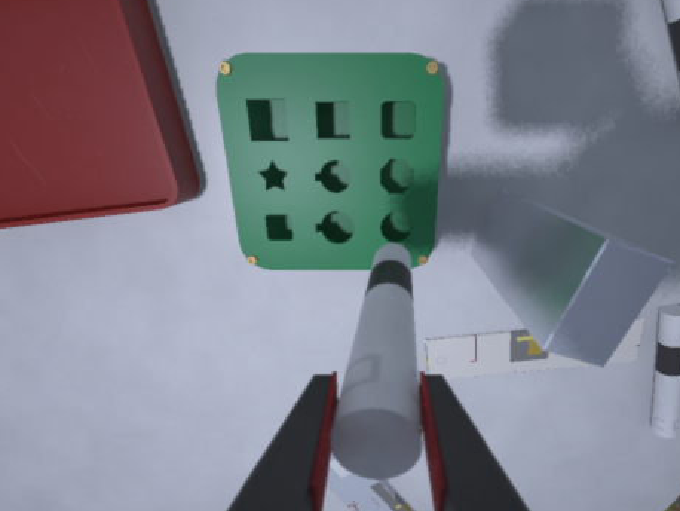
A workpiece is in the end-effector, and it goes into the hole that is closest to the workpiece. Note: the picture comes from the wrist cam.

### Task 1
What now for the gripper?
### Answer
Tilt the workpiece's tail end 3.6° right, pivoting on its tip. Shift the workpiece 3.1 mm right and 3.1 mm up in the image. Then guide it straight in.
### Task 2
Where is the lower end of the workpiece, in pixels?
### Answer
(392, 261)
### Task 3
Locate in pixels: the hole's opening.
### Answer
(396, 227)
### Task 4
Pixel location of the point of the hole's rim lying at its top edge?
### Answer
(396, 211)
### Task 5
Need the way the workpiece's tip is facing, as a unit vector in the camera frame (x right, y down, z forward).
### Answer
[0.06, -0.38, 0.92]
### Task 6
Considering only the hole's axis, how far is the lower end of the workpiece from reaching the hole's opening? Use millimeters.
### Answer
Unclear from nearly end-on: probably 27 to 46 mm. A look from the side would help.
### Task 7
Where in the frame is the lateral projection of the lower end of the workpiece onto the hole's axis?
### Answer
(400, 253)
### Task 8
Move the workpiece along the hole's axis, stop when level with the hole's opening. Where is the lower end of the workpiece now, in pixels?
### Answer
(389, 234)
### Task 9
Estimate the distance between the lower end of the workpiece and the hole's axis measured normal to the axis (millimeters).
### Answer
4.4 mm
